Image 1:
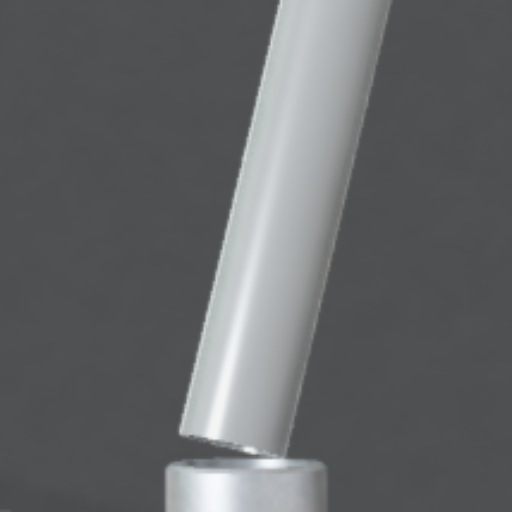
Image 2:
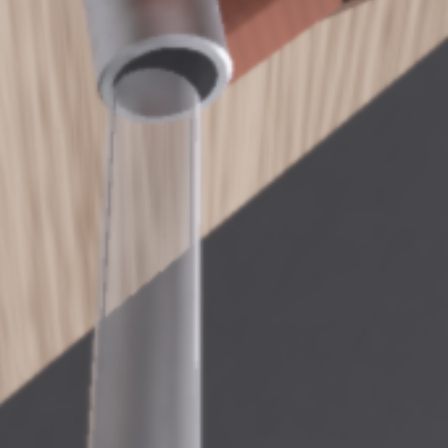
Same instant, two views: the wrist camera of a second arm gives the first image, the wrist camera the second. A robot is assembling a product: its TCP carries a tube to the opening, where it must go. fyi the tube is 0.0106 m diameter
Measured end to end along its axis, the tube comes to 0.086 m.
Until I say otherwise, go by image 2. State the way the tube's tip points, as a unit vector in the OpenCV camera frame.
[0.03, -0.81, 0.59]
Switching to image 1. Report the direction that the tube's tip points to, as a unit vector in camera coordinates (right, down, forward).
[-0.23, 0.97, -0.02]
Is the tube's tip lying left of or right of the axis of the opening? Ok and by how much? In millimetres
left, 1.4 mm
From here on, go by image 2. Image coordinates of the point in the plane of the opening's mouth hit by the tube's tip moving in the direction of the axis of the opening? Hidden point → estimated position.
(151, 94)
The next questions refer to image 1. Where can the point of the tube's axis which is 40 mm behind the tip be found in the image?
(324, 47)
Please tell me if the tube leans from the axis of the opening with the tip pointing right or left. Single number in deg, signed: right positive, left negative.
-14
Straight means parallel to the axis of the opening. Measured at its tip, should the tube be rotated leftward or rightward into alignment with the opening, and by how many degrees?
Rightward, 14°
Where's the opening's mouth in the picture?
(246, 463)
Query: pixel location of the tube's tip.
(232, 446)
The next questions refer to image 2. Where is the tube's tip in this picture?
(153, 105)
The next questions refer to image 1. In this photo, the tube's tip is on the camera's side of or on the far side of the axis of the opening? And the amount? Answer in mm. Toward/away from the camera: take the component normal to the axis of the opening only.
far side, 2.0 mm
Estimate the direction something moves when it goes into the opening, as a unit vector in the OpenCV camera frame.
[0.01, 1.00, 0.09]
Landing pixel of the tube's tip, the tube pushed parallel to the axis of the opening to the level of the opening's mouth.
(232, 461)
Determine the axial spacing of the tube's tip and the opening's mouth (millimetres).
1.5 mm
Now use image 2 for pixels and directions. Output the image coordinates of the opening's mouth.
(165, 83)
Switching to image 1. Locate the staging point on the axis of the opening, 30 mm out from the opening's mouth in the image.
(244, 143)
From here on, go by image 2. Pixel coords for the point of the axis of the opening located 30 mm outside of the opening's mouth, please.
(208, 309)
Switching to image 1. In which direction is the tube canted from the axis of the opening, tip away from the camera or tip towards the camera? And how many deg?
towards, 7 deg
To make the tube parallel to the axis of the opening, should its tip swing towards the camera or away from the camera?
away
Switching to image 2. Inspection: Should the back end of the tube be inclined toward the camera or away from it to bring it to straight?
The back end should be inclined 13° away from the camera.
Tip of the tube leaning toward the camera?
No
